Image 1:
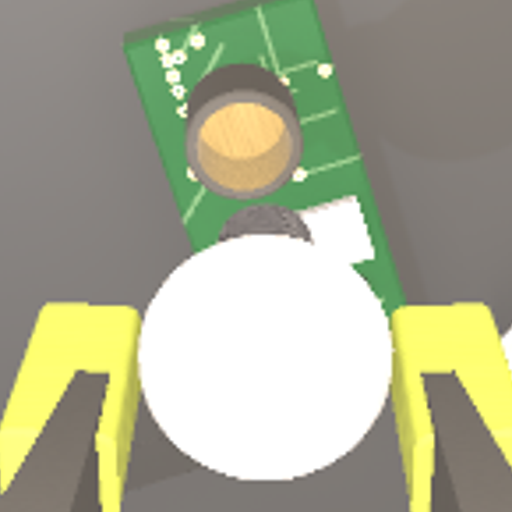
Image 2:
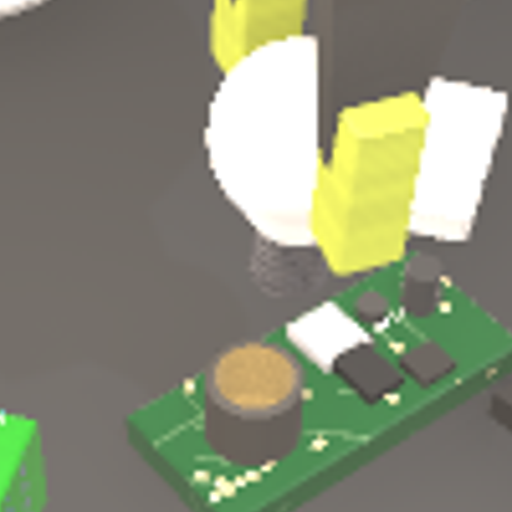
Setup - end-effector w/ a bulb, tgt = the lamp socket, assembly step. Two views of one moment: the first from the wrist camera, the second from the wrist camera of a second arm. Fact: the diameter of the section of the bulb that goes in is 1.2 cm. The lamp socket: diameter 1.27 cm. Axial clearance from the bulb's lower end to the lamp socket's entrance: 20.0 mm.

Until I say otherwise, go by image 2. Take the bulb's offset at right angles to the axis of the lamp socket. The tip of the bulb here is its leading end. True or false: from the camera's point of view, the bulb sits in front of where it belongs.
False
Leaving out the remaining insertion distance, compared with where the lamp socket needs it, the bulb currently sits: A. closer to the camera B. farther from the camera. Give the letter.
B
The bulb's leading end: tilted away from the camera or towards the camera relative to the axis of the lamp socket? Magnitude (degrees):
Away, 3 degrees
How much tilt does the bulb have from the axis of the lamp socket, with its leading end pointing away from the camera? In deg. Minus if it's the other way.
3
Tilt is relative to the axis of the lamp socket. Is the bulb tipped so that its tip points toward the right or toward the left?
Its tip points toward the left.
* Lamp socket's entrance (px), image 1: (244, 147)
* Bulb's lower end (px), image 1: (265, 245)
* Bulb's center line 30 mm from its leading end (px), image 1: (265, 372)
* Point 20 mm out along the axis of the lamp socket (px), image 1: (250, 205)
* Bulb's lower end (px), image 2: (287, 270)
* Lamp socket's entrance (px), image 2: (254, 376)
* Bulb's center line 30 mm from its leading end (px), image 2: (304, 120)
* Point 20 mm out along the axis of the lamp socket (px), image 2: (258, 288)
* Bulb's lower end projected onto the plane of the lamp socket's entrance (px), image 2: (281, 359)
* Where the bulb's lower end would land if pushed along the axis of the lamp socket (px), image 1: (257, 183)
